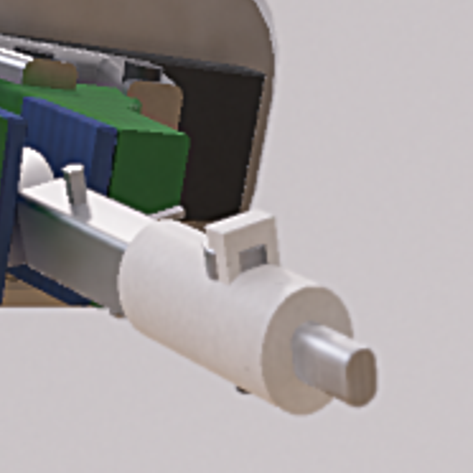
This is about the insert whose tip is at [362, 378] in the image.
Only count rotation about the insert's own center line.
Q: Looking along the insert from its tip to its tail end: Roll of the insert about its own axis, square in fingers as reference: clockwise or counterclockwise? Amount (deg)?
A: Counterclockwise, 19°

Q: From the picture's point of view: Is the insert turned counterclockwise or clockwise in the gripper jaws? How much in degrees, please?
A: Counterclockwise, 19°
